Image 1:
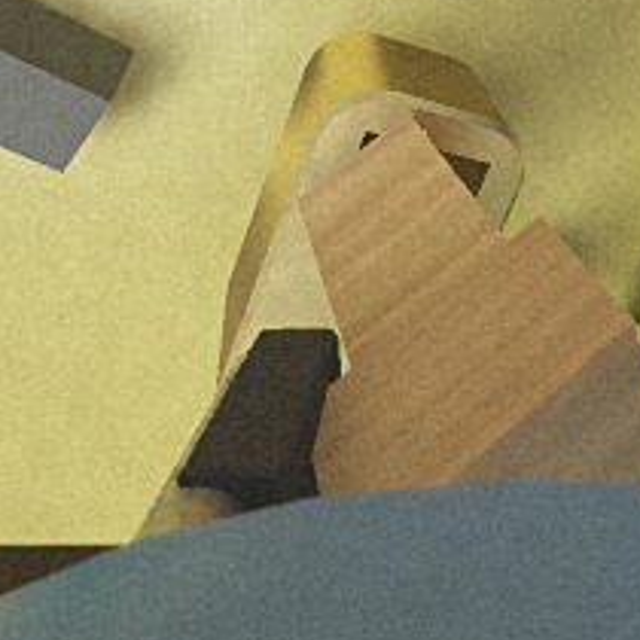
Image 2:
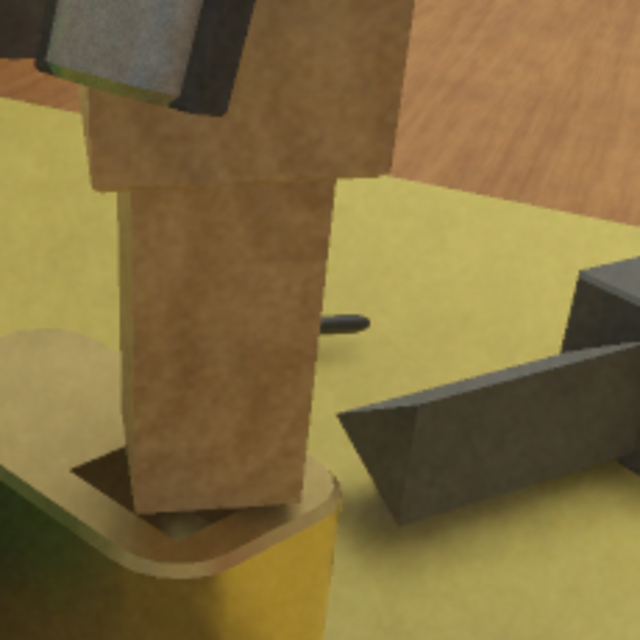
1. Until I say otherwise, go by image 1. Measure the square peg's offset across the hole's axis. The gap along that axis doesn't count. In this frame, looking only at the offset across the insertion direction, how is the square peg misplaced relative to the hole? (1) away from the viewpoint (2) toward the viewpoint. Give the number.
2

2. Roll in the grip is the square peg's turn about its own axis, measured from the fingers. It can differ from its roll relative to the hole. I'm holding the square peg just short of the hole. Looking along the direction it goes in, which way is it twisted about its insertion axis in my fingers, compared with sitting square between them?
Counterclockwise

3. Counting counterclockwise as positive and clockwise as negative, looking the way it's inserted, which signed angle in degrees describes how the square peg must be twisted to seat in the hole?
35°

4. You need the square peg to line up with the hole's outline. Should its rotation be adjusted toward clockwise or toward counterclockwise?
It should be adjusted toward counterclockwise.

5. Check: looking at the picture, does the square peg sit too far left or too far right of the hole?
Too far left

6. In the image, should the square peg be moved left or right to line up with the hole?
Right

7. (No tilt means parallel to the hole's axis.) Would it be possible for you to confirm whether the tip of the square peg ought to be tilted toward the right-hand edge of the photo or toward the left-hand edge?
It ought to be tilted toward the right-hand edge.
